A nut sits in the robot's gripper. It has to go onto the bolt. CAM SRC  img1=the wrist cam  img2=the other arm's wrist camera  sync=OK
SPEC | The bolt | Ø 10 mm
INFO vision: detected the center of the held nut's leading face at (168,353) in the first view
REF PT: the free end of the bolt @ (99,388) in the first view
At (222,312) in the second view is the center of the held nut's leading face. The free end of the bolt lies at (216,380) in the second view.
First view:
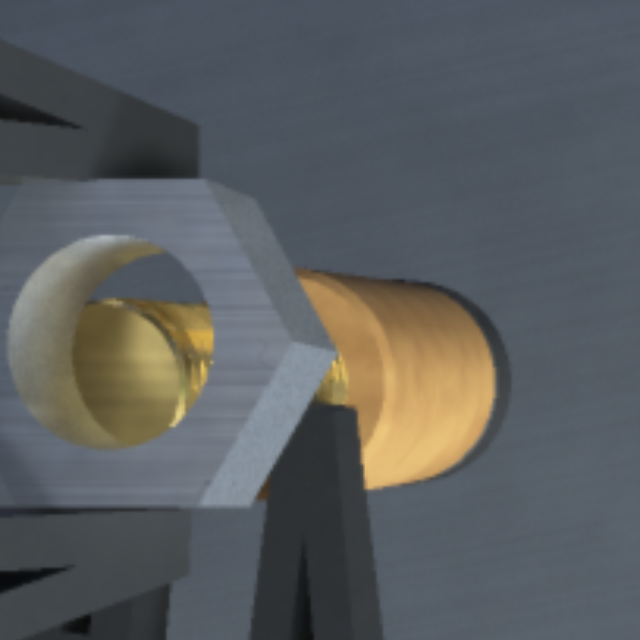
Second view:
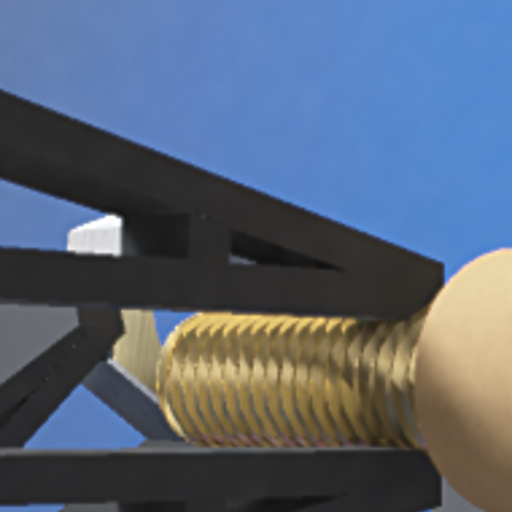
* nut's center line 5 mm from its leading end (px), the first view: (134,346)
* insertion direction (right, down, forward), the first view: [0.17, 0.01, 0.98]
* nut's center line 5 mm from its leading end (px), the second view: (187,313)
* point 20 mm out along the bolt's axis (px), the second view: (68,378)
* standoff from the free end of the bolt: 3.1 mm
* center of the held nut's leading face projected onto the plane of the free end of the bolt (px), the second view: (247,312)
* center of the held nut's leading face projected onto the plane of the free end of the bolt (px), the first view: (188,353)
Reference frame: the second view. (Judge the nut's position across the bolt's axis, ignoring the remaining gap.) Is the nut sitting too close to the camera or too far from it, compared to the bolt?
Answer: Too far
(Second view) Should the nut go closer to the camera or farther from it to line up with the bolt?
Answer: Closer
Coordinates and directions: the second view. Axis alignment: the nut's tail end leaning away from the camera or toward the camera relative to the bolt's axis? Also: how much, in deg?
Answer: away, 3 degrees
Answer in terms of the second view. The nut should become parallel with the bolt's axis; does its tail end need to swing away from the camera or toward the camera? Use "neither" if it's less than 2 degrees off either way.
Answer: toward
